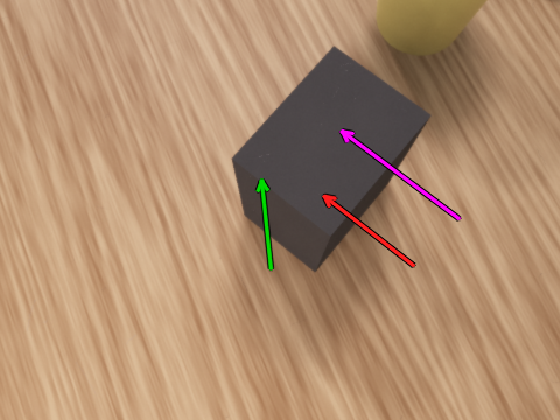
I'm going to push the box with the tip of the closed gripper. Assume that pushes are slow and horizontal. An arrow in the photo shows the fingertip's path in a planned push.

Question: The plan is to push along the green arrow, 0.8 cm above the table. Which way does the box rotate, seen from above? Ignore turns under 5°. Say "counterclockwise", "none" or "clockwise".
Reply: clockwise
